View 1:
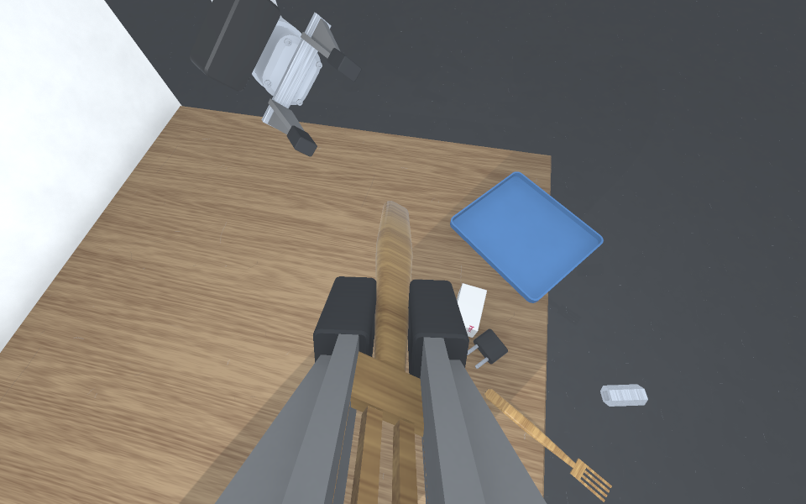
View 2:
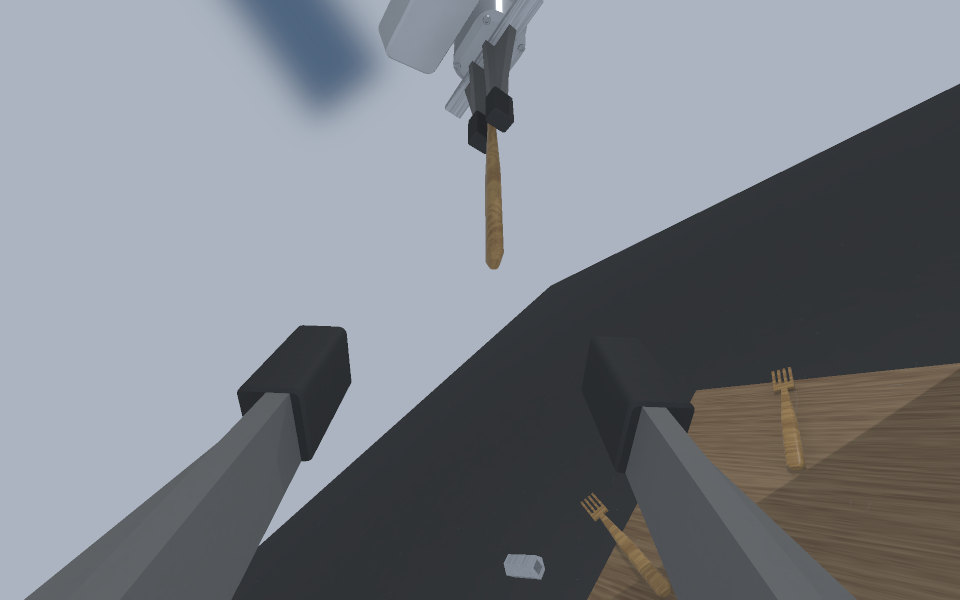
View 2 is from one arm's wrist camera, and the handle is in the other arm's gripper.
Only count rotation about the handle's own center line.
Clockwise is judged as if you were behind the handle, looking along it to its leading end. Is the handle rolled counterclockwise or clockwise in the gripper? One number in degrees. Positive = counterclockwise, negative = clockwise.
-27.1
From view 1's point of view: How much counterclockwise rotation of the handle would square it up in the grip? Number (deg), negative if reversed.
27.1
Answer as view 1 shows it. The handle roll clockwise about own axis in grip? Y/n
yes
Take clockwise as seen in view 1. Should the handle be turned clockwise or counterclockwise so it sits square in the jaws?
counterclockwise
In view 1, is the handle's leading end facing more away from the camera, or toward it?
away
